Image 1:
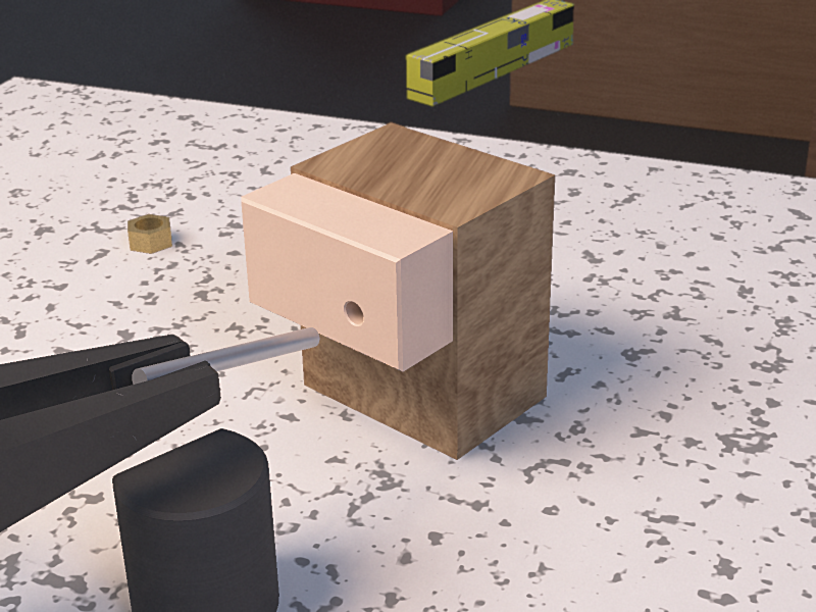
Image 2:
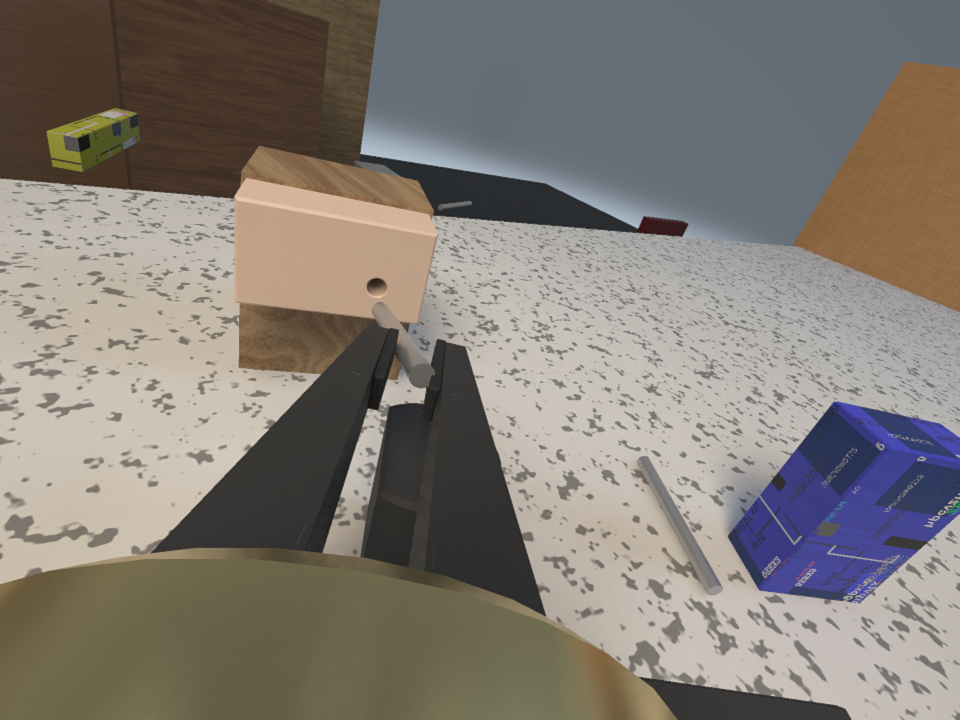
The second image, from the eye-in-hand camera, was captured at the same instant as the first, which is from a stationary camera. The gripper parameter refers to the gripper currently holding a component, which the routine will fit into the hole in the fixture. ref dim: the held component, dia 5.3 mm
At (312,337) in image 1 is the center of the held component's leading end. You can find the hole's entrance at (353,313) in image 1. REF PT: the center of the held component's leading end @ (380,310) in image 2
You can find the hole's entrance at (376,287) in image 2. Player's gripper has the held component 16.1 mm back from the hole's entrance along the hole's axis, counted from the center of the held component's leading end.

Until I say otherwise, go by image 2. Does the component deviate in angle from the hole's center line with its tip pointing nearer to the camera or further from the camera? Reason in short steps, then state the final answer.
Tip at (380,310)
50 mm back along its center line: (412,360)
If it were straight, that would be at (395,412)
The difference has a component of 43.2 px nearer to the camera
At about 3.58 px/mm, that's 43.2 / 3.58 = 12.1 mm
Its rear end leans asin(12.1 / 50) = 14° that way, so its tip points further from the camera
Final answer: further

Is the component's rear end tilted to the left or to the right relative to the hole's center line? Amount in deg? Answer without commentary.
right, 6°

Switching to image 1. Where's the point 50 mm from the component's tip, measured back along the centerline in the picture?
(170,372)

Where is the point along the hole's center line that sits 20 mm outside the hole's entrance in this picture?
(301,342)

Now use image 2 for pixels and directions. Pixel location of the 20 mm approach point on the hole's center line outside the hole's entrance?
(381,315)

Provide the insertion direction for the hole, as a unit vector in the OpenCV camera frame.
[-0.24, -0.55, 0.80]

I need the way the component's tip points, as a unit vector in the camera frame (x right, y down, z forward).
[-0.33, -0.31, 0.89]

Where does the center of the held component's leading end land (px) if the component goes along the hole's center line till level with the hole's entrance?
(376,288)

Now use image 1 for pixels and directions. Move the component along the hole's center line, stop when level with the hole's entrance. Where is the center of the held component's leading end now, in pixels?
(353,313)
